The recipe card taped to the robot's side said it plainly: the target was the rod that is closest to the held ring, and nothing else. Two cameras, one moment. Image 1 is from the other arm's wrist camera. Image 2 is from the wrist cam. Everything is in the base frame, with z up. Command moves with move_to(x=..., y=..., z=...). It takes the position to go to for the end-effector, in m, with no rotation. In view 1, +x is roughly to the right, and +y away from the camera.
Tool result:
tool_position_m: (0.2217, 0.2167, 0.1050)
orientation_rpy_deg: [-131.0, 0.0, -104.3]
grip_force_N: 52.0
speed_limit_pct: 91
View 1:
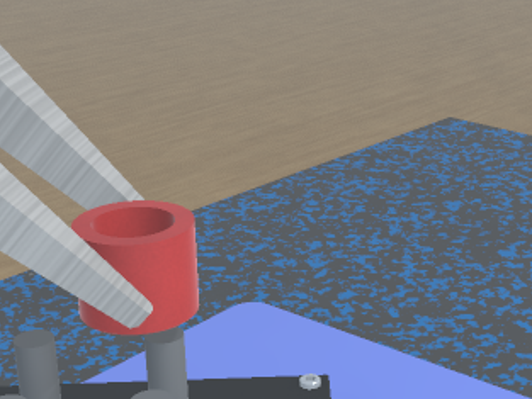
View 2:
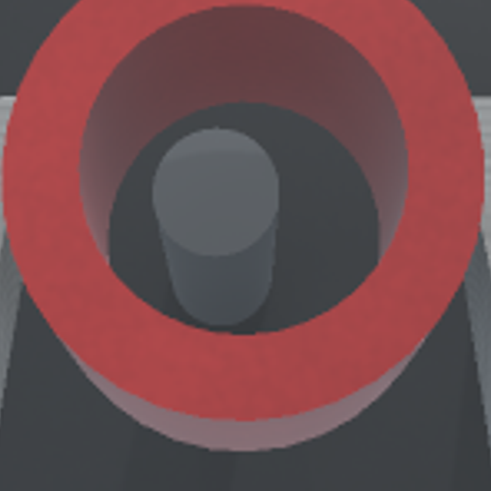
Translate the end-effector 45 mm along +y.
move_to(x=0.2217, y=0.2617, z=0.1050)
